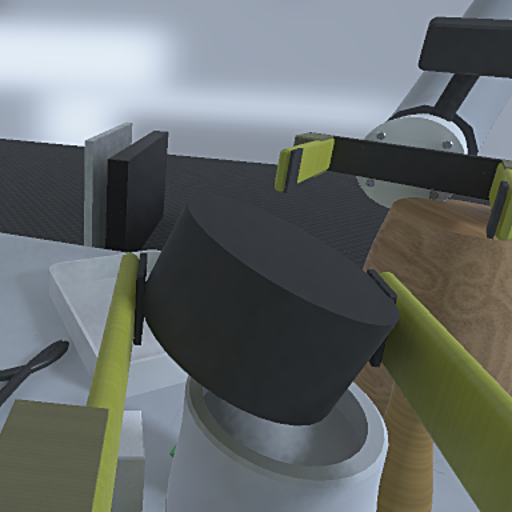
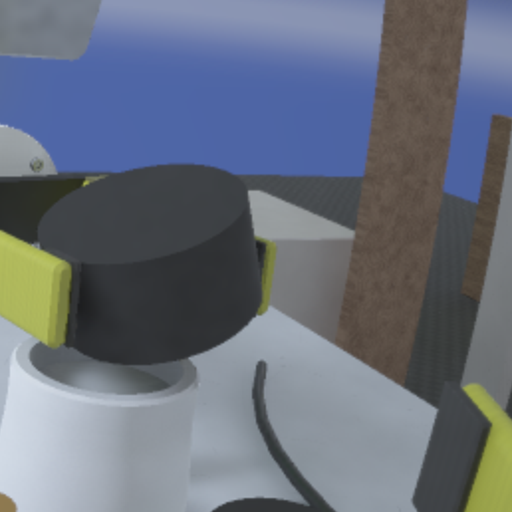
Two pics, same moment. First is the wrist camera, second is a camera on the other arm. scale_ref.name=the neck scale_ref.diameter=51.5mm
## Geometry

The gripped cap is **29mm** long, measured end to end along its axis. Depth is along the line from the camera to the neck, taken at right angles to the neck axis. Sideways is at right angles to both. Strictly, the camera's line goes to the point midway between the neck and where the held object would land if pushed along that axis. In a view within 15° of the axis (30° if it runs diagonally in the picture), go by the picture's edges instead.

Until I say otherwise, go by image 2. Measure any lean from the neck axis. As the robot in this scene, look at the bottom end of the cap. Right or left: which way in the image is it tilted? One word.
right
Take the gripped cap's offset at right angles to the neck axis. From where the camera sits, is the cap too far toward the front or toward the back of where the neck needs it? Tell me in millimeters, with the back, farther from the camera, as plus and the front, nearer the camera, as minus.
+6 mm
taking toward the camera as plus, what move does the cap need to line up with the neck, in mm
+6 mm
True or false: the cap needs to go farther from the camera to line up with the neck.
False
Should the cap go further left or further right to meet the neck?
left
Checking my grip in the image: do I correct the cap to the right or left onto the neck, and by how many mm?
Left, 13 mm
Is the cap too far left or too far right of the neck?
right
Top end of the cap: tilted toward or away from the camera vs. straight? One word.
toward
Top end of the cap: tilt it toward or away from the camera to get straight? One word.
away
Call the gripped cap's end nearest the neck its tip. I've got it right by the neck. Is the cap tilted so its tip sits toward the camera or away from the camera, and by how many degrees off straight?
Tip away from the camera, 14°
